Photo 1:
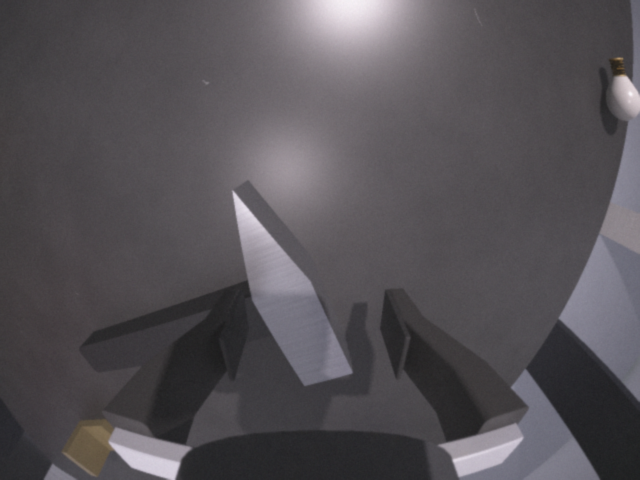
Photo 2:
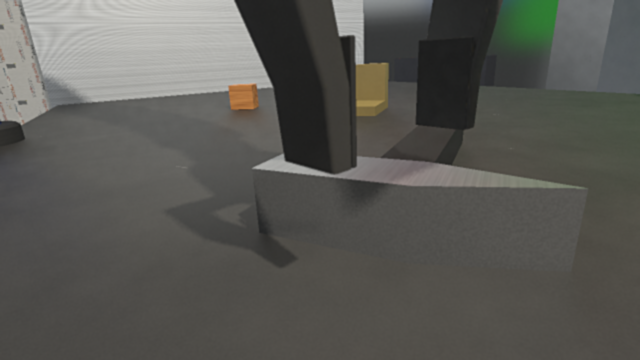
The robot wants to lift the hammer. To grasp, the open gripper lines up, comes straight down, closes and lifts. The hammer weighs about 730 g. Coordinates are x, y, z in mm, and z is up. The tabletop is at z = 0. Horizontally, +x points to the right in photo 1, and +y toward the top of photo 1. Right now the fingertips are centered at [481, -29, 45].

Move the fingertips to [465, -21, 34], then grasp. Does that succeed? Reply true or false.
false

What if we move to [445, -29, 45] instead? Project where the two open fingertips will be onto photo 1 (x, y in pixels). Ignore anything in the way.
[173, 307] and [299, 312]

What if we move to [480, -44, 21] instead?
[258, 309] and [368, 309]

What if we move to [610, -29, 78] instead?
[548, 334] and [611, 315]
